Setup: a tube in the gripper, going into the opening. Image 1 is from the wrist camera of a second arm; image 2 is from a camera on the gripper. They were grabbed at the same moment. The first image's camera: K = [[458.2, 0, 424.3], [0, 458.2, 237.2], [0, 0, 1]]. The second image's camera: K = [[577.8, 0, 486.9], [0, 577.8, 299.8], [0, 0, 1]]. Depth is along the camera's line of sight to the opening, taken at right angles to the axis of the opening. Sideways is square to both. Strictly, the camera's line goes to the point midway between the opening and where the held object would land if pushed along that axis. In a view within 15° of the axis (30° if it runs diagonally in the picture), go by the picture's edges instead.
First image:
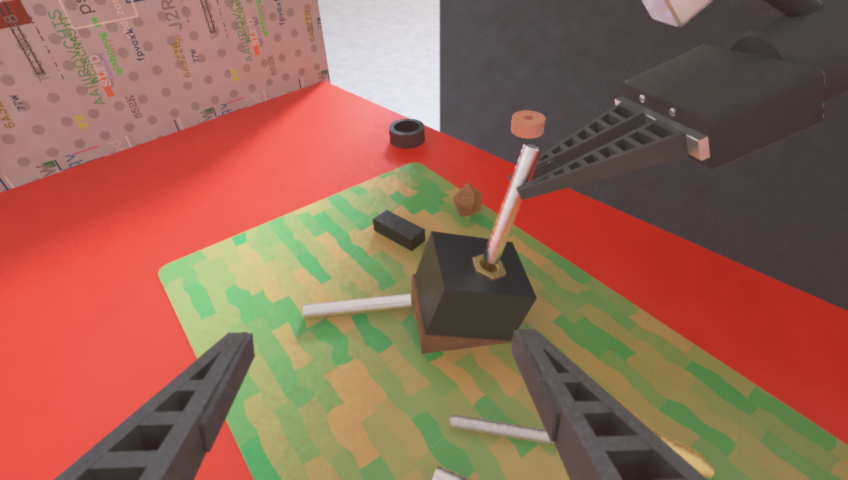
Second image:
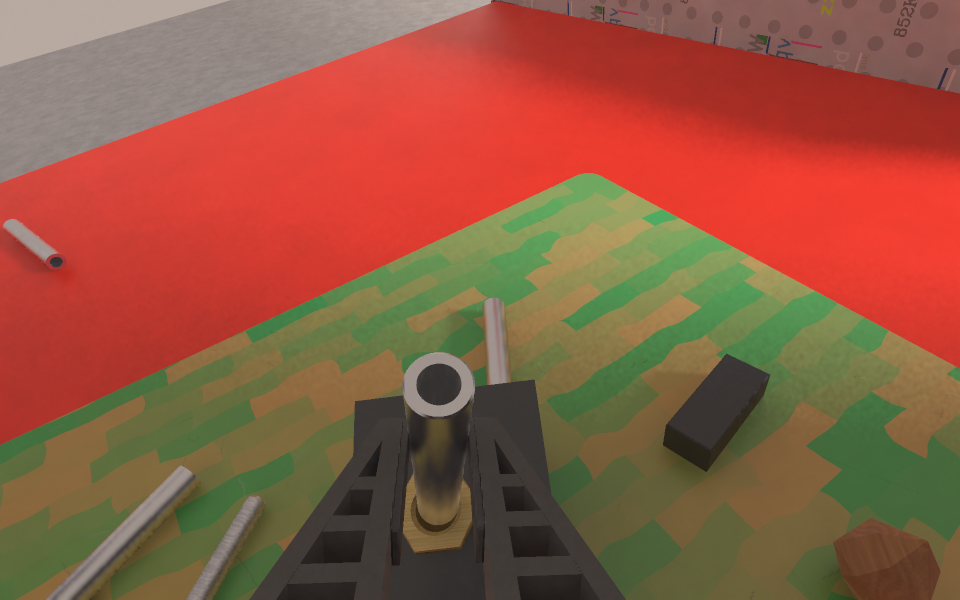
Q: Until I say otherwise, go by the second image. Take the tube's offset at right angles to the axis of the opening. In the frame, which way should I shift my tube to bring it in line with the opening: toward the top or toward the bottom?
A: bottom
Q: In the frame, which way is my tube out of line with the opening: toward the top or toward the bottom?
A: top
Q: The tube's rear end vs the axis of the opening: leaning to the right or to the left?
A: Right
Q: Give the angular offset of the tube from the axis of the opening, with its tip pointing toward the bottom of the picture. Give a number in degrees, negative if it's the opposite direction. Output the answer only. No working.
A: +1
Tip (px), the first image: (490, 259)
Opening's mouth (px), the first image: (489, 265)
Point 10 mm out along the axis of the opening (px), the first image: (494, 255)
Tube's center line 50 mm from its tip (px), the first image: (513, 198)
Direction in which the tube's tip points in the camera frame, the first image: [-0.25, 0.85, 0.46]
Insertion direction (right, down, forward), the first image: [-0.27, 0.76, 0.59]
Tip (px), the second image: (438, 503)
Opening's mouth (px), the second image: (435, 508)
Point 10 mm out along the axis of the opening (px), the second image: (430, 501)
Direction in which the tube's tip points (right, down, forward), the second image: [-0.07, 0.53, 0.85]
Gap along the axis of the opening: 4.4 mm
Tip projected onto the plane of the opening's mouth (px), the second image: (440, 506)
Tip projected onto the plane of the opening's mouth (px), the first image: (488, 263)
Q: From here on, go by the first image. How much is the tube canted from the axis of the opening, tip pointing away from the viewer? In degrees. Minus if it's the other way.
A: -8
